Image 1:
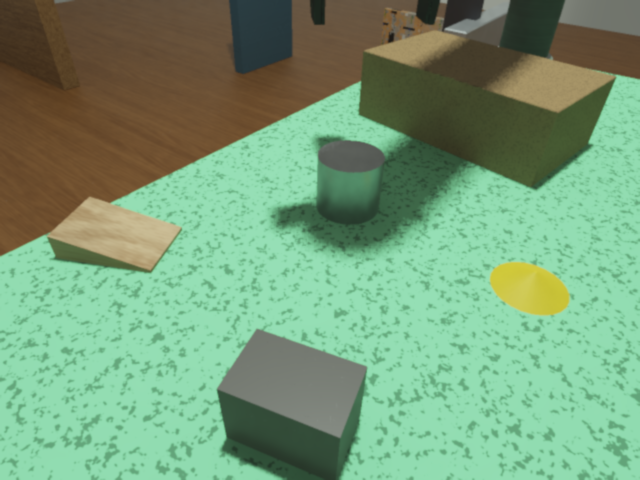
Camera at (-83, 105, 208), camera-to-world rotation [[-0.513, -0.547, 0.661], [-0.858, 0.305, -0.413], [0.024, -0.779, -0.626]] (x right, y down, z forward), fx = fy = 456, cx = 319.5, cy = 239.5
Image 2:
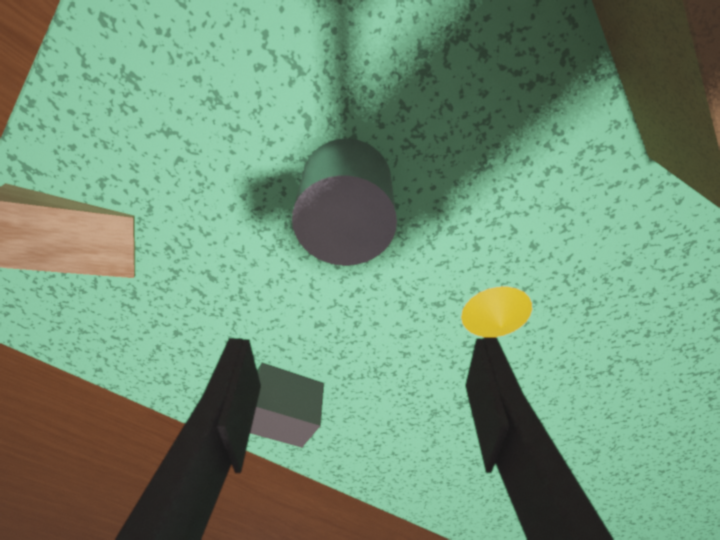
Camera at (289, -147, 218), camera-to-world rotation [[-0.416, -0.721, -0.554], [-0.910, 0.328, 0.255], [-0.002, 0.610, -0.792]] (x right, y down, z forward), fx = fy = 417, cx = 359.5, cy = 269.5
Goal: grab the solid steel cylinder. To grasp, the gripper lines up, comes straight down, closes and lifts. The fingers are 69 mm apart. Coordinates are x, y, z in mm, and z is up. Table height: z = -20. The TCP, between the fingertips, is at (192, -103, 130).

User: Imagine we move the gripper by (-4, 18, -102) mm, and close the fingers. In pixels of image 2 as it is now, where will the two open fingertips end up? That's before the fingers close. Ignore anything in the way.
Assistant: (269, 225) and (398, 225)

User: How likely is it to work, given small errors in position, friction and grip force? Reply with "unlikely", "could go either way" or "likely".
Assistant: could go either way

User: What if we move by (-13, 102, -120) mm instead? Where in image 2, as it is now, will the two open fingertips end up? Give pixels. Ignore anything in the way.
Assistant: (169, 269) and (278, 269)

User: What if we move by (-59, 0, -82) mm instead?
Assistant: (343, 309) and (467, 309)

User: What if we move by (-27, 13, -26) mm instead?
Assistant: (276, 361) and (442, 360)

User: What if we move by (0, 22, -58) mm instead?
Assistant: (240, 274) and (395, 273)

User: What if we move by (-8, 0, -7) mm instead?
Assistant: (273, 362) and (472, 361)

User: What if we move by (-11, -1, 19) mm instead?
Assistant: (265, 432) and (494, 432)

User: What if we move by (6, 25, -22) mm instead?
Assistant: (201, 324) and (386, 323)

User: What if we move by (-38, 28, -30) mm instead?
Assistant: (263, 377) and (417, 377)
